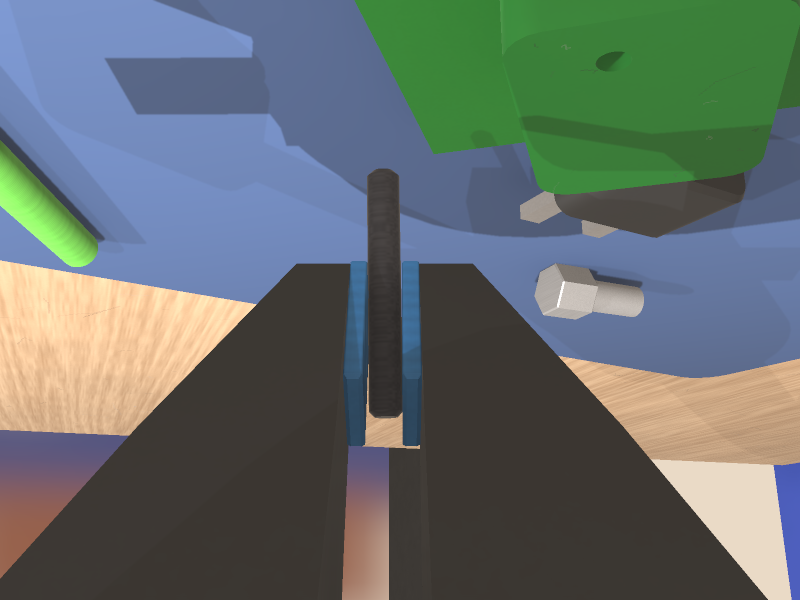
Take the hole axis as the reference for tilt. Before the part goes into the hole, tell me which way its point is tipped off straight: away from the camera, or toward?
Toward
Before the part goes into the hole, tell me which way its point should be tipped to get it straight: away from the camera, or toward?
Away
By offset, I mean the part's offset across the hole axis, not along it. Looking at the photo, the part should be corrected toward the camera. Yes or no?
Yes
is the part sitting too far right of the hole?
no
